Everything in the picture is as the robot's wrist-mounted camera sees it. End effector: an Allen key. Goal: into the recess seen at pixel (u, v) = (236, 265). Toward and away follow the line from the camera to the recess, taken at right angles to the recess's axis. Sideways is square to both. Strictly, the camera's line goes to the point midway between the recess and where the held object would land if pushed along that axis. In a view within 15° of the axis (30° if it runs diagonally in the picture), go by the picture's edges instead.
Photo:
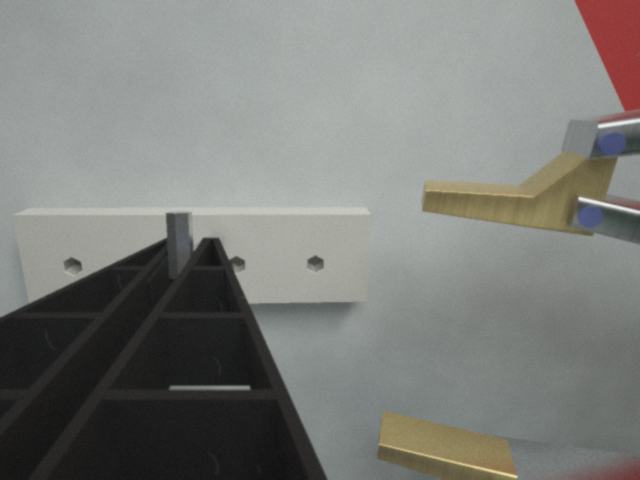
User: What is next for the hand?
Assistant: Tilt the Allen key's tail end 7° to the right and 5° away from the viewer, pivoting on its leading end. Shift the Allen key 9.4 mm to the right and 6.4 mm away from the viewer. Then slide it straight in.
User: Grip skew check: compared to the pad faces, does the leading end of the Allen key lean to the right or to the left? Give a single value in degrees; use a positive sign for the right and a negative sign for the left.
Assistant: 0
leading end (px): [216, 240]
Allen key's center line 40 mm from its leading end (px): [178, 266]
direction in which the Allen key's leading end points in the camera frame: [0.00, -0.16, 0.99]
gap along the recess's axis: 2.3 mm
